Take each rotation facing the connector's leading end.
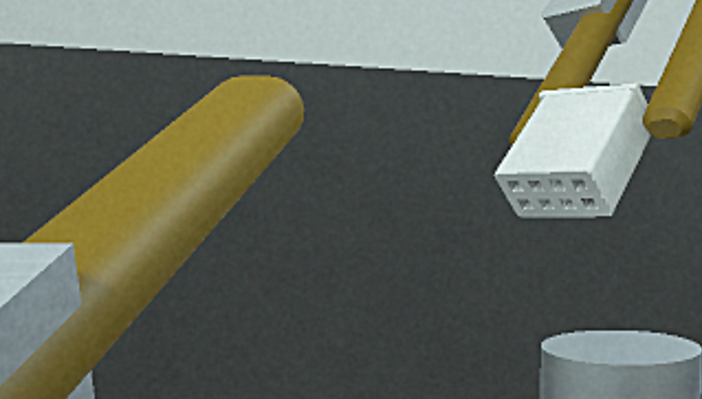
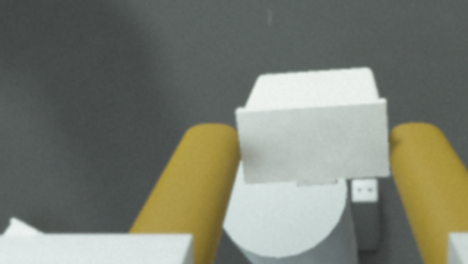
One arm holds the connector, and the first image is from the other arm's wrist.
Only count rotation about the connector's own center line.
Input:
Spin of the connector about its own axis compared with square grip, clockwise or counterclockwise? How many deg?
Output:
4 degrees clockwise
